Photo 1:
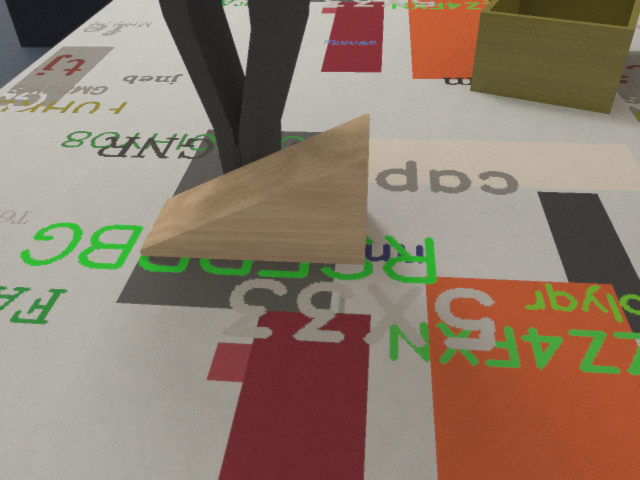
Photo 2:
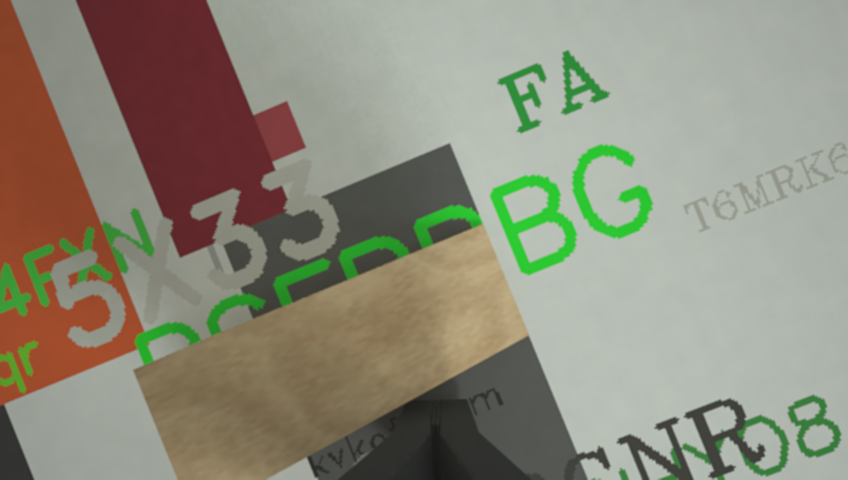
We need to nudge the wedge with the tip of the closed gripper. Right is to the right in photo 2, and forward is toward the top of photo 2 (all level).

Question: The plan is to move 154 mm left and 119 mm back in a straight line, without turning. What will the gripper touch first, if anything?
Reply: Nothing
